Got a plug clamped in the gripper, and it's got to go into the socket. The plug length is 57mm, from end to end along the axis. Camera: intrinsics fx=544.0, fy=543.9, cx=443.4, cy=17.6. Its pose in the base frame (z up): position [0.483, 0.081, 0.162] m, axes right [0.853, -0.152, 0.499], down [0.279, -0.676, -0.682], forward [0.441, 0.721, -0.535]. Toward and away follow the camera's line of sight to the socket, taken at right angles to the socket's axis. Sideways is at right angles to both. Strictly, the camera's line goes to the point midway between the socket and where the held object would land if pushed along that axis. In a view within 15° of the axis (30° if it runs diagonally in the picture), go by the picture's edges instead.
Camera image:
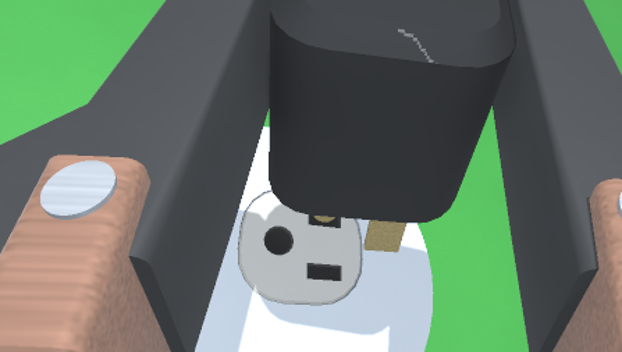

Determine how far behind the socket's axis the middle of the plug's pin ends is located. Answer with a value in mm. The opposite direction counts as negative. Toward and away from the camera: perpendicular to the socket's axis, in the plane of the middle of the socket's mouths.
-7

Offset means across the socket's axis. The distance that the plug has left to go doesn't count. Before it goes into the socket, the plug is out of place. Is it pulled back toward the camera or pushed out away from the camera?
Pulled back

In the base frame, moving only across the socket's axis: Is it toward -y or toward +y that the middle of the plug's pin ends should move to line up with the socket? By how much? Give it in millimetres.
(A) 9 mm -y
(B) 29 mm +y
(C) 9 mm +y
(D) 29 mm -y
C

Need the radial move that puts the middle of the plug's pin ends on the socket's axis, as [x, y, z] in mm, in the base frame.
[0.5, 8.6, 0.0]

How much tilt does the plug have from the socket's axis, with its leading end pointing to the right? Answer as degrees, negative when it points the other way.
15.6

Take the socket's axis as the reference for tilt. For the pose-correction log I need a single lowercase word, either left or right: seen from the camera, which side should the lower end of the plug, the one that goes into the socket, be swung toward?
left

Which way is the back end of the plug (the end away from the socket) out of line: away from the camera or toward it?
Toward it

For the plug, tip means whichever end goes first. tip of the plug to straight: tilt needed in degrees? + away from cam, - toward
-9.4°

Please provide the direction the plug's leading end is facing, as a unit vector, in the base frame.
[0.31, -0.04, -0.95]

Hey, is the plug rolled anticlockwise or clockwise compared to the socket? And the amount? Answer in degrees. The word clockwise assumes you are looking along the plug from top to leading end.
clockwise, 8.0°

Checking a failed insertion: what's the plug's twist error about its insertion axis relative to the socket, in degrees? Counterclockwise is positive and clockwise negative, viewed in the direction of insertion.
-8.0°
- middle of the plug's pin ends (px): [356, 214]
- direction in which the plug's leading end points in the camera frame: [-0.20, 0.76, 0.62]
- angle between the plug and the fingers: 88.0°
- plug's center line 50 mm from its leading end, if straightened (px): [501, 42]
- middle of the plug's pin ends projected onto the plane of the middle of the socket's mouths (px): [300, 280]
